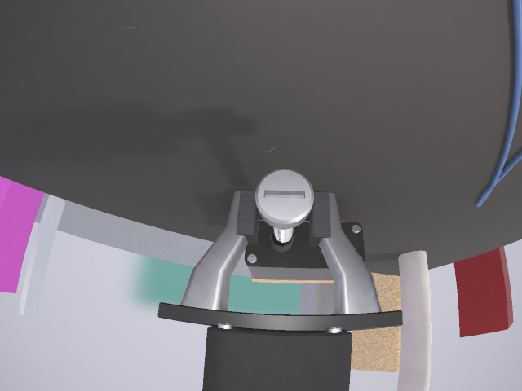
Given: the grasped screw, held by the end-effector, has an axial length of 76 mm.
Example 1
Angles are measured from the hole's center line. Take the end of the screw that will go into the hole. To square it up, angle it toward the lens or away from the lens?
Toward the lens
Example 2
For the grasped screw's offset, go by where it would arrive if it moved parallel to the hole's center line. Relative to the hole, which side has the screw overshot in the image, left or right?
Right
